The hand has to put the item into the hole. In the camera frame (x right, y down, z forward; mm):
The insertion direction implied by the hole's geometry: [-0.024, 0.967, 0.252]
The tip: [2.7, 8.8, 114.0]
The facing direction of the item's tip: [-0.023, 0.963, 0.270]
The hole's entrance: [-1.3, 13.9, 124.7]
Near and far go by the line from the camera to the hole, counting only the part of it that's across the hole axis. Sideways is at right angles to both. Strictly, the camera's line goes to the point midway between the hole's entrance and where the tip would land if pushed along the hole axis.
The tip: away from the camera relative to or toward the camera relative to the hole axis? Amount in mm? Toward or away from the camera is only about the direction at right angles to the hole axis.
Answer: toward, 9.0 mm
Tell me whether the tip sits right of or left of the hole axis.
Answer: right
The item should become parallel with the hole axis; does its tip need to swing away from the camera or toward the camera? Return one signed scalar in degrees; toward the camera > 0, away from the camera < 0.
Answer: 1
